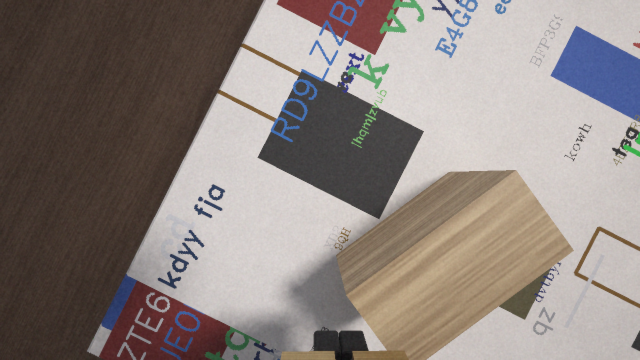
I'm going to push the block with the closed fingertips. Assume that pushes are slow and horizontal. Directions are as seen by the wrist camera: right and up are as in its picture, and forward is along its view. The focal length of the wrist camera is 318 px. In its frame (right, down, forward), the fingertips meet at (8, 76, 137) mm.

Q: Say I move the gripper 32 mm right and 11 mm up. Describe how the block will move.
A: It slides, and turns counterclockwise by about 10° (seen from above).
